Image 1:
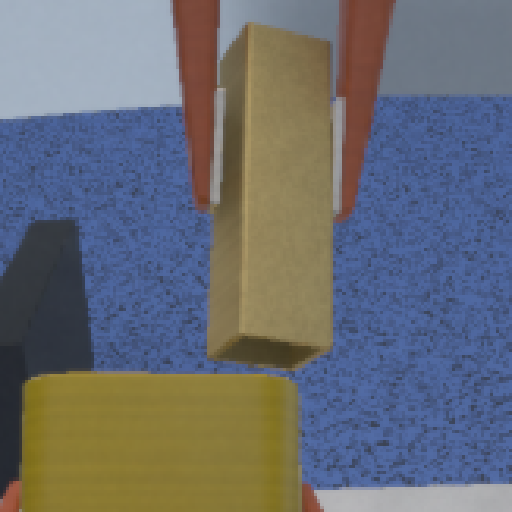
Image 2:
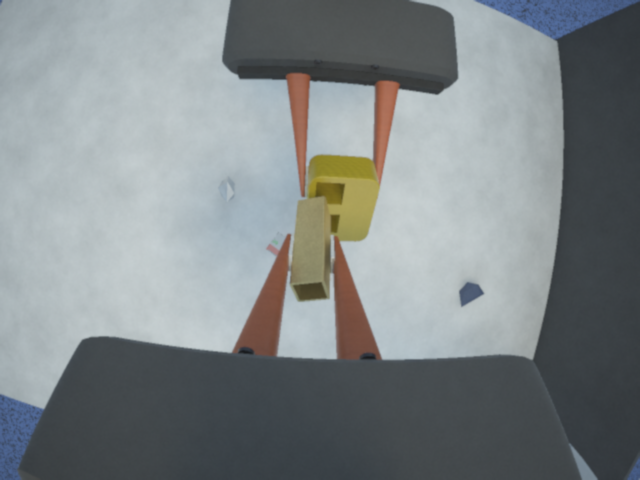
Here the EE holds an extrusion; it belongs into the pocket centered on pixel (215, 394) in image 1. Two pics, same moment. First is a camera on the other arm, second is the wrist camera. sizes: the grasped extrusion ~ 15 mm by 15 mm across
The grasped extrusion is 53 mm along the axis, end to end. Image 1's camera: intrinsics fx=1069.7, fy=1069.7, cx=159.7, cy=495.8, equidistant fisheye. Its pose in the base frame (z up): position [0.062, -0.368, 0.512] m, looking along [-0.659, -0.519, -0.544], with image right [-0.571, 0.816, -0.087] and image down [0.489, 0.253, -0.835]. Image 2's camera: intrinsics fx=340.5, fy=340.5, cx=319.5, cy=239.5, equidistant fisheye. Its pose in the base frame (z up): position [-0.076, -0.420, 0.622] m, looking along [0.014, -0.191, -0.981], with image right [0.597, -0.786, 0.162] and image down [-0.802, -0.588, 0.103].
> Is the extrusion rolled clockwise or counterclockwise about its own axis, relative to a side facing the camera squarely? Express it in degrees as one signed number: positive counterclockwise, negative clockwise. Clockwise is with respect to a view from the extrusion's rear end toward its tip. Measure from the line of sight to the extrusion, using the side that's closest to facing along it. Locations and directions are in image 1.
+22
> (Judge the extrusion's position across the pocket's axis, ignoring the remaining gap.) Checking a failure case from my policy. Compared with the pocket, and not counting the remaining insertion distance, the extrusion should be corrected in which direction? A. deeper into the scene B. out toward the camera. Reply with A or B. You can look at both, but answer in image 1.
B
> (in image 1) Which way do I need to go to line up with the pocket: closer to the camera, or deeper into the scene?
Closer to the camera.
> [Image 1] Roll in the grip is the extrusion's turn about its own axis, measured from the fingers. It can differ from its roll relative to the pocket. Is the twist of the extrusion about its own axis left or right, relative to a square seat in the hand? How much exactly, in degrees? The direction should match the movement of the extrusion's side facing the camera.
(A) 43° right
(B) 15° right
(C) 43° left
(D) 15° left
B
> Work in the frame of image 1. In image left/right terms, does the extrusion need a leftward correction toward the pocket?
Yes
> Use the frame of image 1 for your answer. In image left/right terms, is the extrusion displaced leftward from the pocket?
No
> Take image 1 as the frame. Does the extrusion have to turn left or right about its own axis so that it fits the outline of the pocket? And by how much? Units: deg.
Left, 16°
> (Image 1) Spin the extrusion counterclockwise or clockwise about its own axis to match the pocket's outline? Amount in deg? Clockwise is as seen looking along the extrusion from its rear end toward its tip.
Clockwise, 16°
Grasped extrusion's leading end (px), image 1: (268, 353)
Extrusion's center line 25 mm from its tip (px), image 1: (271, 201)
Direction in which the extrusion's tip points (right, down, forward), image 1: [-0.05, 0.99, -0.15]
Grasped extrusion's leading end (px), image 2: (314, 208)
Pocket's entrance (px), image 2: (329, 193)
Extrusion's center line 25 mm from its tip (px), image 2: (312, 243)
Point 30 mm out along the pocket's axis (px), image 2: (332, 234)
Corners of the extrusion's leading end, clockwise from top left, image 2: (297, 200), (325, 196), (330, 216), (303, 220)
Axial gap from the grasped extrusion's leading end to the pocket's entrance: 0.8 cm
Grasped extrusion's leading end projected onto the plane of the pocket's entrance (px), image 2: (314, 199)
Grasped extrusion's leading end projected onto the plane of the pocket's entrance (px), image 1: (269, 402)
